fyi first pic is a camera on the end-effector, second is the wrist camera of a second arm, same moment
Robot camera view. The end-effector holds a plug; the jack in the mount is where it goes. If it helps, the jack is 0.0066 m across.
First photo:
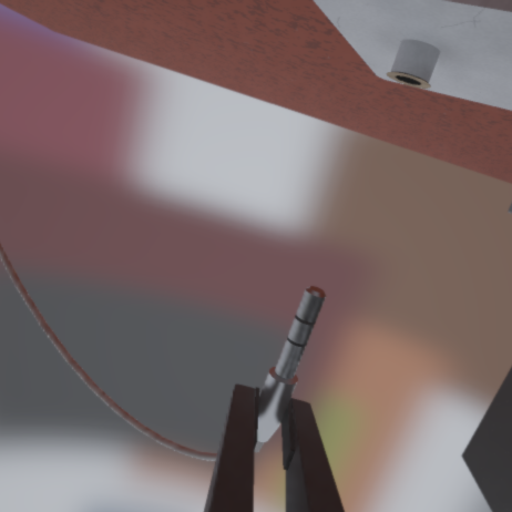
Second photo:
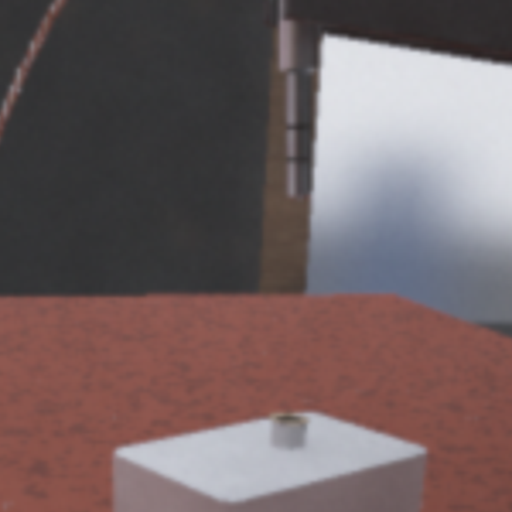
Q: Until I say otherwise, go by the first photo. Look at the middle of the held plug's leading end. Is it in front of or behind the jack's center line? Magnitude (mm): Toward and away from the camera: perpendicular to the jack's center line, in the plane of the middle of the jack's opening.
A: in front, 0.9 mm
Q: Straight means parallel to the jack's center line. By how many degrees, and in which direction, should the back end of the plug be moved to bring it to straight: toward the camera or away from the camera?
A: 3°, toward the camera
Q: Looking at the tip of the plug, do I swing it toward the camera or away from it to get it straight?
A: Away
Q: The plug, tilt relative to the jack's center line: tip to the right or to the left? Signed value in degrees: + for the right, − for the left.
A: 2
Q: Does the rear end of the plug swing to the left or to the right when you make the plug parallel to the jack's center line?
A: right
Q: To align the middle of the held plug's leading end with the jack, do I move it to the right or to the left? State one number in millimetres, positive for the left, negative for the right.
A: -3.9
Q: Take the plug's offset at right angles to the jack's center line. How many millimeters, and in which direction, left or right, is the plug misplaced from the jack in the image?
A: 3.9 mm, left
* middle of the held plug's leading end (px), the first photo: [317, 289]
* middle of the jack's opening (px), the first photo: [408, 80]
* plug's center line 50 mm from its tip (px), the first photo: [264, 424]
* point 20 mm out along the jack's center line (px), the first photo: [377, 165]
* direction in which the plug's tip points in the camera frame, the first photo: [0.30, -0.85, -0.42]
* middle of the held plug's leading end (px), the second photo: [299, 198]
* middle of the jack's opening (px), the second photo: [289, 418]
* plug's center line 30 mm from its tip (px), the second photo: [299, 69]
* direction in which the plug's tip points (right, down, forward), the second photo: [0.03, 0.94, 0.34]
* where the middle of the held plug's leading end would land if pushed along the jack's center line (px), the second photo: [285, 414]
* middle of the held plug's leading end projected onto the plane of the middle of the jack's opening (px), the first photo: [393, 74]
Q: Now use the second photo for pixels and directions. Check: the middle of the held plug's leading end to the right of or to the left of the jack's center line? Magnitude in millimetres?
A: left, 1.1 mm
